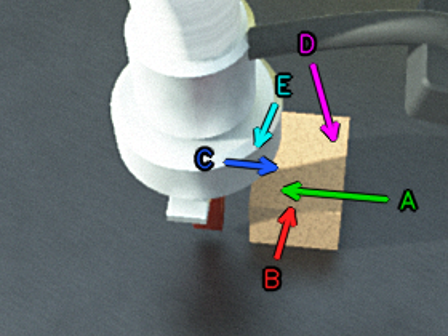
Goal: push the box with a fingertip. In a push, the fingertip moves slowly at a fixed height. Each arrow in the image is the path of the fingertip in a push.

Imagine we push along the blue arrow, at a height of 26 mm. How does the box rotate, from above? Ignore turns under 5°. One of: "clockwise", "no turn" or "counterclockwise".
no turn

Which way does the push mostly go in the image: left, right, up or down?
right
